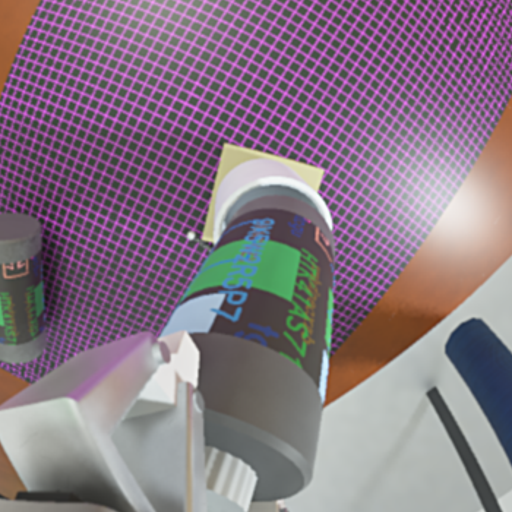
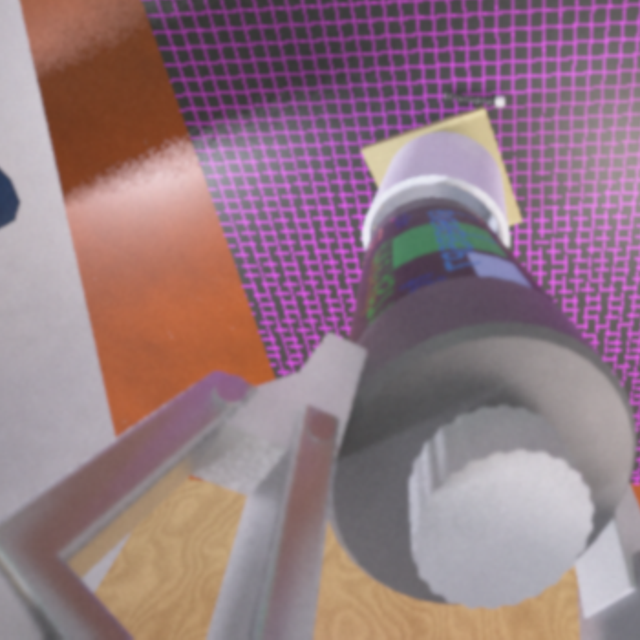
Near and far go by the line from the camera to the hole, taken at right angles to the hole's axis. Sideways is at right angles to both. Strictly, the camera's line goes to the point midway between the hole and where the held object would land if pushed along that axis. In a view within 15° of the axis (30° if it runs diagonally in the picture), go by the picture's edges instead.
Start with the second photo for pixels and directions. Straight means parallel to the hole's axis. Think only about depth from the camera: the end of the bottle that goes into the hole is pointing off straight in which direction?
Away from the camera

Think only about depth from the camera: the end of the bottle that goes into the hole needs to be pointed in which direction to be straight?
Toward the camera

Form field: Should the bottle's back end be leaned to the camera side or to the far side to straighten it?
The back end should be leaned 17° to the far side.

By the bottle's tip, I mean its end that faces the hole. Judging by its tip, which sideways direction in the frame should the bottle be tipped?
Right

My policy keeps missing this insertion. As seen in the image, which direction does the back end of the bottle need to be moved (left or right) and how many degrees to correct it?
Left, 8 degrees

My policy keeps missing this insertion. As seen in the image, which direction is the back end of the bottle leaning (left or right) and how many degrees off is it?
Right, 8 degrees
